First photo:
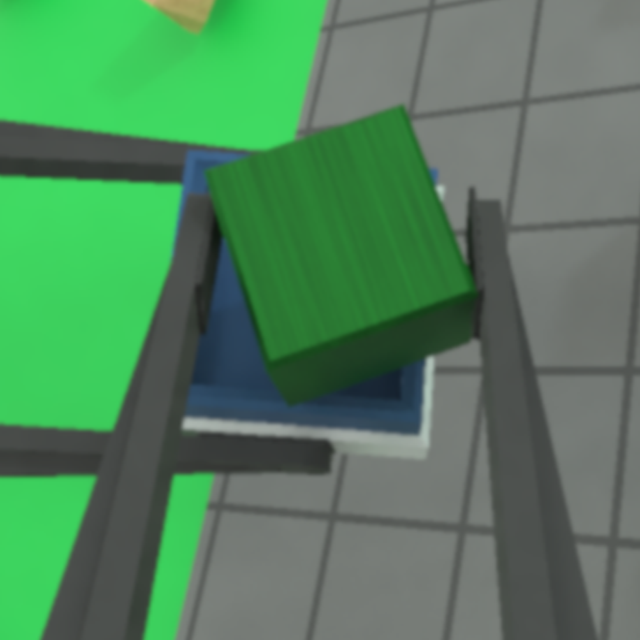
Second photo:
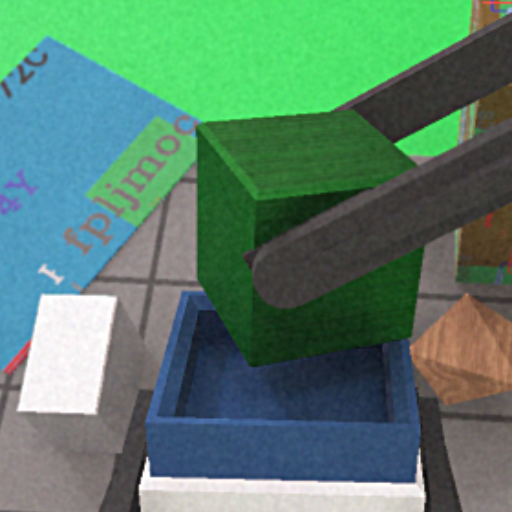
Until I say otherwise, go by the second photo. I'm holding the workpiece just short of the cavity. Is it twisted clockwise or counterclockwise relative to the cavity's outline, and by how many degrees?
Counterclockwise, 24 degrees.
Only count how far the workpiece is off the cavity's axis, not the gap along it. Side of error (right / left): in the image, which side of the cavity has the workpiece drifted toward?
Right
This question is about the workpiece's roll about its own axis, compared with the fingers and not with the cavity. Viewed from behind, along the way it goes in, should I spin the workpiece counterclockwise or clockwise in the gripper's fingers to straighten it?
clockwise
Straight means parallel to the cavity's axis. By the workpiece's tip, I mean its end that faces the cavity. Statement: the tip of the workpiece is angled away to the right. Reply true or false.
false
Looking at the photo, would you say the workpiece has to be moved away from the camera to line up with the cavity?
No
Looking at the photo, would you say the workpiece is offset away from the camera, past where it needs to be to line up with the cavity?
Yes
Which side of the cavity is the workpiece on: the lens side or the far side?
the far side
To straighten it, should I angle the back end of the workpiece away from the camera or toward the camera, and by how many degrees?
Away from the camera, 2 degrees
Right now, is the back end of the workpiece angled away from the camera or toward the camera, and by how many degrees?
Toward the camera, 2 degrees
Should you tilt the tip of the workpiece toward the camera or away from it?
toward
